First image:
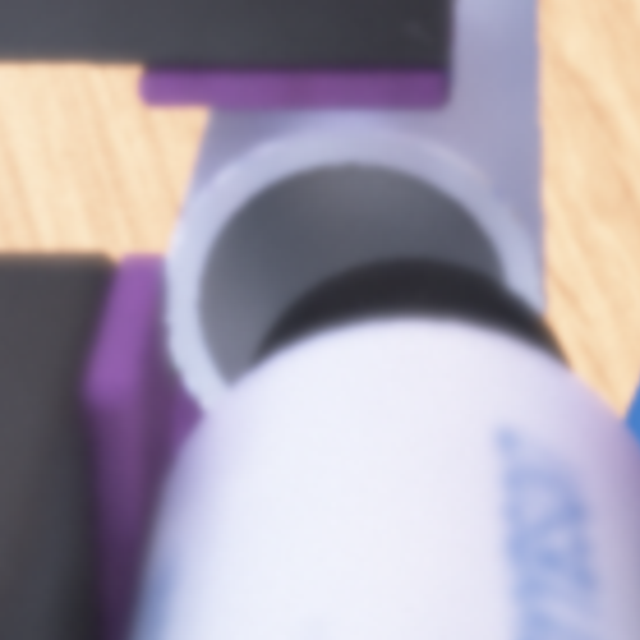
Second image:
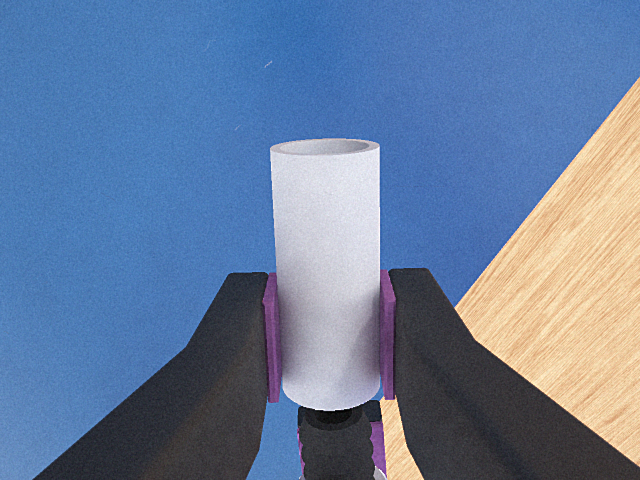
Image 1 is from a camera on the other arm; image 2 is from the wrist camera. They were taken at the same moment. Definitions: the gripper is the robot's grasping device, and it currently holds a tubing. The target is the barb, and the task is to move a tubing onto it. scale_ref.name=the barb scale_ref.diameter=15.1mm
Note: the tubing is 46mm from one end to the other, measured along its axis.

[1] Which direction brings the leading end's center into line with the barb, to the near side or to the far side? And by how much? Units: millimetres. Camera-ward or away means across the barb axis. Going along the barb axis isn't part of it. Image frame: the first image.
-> 0.1 mm to the far side

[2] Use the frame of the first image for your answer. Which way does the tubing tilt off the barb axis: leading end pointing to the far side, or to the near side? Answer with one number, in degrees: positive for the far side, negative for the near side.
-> 3.6
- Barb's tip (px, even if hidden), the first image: (410, 377)
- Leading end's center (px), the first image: (353, 308)
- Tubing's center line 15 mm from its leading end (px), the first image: (367, 192)
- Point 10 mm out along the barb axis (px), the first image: (410, 300)
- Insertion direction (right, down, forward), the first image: [-0.01, 0.29, -0.96]
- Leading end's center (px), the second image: (331, 384)
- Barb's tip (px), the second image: (333, 412)
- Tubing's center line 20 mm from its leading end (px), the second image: (328, 288)
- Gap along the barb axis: 8.4 mm
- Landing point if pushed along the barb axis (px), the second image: (334, 420)
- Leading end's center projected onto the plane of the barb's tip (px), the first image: (350, 374)

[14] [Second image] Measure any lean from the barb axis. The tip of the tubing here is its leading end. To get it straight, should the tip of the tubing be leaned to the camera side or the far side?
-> Lean it 1.9° to the far side.

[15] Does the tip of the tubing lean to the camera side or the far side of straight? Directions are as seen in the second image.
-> It leans to the camera side, by 1.9°.

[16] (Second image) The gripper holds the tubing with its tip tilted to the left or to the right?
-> The tip is tilted to the left.

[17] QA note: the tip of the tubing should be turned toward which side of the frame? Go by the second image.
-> Right
